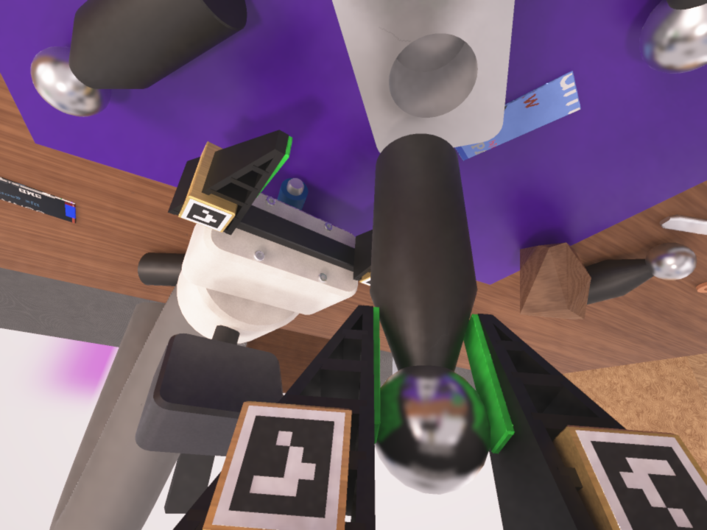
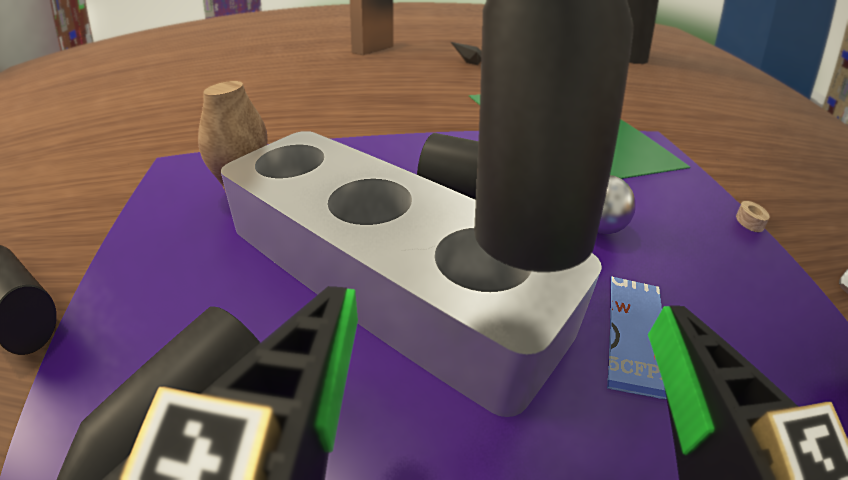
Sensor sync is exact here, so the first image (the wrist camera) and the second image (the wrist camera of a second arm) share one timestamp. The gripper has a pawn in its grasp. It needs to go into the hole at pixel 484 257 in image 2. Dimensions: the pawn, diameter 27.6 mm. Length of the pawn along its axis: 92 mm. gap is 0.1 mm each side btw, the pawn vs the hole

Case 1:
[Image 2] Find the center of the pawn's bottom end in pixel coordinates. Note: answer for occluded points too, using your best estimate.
(534, 235)
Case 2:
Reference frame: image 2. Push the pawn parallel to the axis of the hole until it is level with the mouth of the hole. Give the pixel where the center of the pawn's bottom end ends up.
(520, 299)
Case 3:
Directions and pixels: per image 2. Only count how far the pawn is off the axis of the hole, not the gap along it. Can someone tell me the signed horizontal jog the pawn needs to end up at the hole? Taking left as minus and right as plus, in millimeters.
-11.5 mm
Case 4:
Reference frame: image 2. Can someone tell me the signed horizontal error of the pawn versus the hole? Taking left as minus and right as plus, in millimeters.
+11.5 mm
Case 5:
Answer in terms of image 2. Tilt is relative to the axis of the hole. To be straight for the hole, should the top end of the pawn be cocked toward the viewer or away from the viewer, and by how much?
Toward the viewer, 2°
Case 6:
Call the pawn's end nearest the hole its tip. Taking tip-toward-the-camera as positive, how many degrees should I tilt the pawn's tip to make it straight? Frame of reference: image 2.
-2 degrees
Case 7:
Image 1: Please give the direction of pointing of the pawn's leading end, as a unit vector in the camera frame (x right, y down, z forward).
[0.07, -0.84, 0.53]
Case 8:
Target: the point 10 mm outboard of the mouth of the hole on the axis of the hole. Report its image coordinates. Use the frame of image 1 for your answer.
(433, 99)
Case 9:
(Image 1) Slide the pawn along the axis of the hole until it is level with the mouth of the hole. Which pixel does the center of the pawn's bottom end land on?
(414, 127)
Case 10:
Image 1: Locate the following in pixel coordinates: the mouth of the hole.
(432, 80)
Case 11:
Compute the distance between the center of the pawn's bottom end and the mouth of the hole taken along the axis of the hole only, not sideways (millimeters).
20.6 mm
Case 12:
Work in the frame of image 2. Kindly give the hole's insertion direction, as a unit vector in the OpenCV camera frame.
[-0.02, 0.79, 0.62]
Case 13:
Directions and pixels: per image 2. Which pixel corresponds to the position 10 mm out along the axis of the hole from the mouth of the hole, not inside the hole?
(488, 228)
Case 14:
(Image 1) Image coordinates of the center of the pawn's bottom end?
(416, 167)
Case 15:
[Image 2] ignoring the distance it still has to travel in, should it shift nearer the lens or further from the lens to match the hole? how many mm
further from the lens, 14.1 mm
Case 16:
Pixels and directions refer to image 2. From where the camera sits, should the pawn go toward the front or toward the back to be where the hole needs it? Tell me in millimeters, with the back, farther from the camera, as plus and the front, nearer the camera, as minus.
+14.1 mm
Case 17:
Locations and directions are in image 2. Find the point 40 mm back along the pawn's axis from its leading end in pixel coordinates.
(555, 58)
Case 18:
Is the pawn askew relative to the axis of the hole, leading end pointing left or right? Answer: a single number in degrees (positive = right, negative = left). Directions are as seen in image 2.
3
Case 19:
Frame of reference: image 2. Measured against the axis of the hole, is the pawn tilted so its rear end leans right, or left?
left
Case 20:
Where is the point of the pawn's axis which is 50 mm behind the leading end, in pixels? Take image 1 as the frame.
(422, 299)
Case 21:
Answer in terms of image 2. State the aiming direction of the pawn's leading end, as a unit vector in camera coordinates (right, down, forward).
[0.02, 0.82, 0.58]
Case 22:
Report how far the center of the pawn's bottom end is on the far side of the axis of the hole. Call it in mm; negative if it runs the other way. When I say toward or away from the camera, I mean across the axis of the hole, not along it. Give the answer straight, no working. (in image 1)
16.9
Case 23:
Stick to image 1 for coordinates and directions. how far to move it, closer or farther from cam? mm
closer, 16.9 mm
